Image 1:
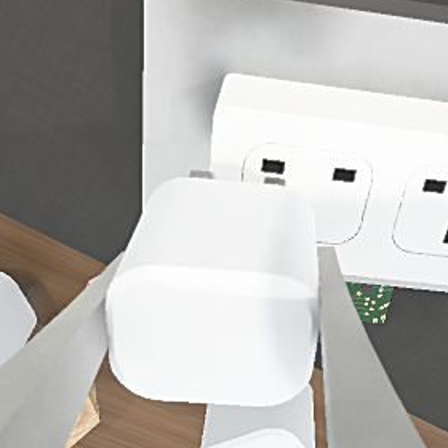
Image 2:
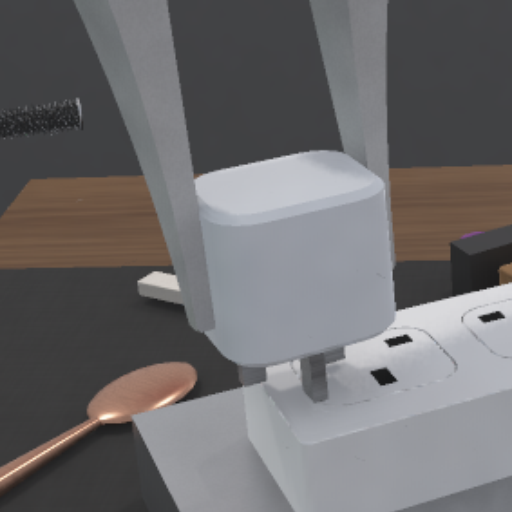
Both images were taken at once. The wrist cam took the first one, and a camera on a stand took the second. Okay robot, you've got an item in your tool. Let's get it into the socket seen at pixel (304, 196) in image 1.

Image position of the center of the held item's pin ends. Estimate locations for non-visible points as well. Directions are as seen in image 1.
[236, 205]

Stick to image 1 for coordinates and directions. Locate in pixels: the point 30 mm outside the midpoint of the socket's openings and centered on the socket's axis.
[306, 259]

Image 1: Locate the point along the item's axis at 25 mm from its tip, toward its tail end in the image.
[228, 255]

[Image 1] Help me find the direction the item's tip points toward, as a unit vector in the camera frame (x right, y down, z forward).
[-0.02, -0.45, 0.89]

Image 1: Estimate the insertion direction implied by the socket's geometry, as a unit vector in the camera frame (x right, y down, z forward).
[-0.02, -0.48, 0.88]

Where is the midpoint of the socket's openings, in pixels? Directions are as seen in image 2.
[373, 364]

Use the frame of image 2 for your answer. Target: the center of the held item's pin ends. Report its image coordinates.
[305, 384]

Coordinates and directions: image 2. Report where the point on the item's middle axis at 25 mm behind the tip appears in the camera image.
[296, 298]

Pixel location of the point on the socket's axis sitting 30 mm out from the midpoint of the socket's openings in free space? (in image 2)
[366, 264]

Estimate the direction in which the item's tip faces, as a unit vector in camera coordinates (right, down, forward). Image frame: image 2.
[0.04, 0.94, 0.33]

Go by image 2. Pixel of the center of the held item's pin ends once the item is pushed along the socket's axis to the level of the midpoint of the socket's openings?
[306, 391]

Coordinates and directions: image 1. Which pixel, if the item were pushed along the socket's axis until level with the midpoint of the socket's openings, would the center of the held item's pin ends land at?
[237, 202]

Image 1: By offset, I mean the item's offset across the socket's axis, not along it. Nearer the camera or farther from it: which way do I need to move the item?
Nearer the camera.

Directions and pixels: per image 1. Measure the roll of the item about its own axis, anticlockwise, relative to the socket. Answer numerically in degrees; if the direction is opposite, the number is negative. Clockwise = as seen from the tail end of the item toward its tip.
2.2

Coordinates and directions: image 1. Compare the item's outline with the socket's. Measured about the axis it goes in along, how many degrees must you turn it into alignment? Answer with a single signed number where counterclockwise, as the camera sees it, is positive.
-2.2 degrees

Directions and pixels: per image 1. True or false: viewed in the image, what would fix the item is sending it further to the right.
True

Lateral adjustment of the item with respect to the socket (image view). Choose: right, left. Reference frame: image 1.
Right

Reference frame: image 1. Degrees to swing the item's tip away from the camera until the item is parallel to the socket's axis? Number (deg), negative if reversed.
-2.1

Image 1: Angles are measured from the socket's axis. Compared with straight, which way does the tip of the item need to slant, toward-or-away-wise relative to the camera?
Toward the camera

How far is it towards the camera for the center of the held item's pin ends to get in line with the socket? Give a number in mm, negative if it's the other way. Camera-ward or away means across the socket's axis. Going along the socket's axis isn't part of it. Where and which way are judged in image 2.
-10.8

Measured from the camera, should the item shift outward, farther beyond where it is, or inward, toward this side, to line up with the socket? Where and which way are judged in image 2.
Outward
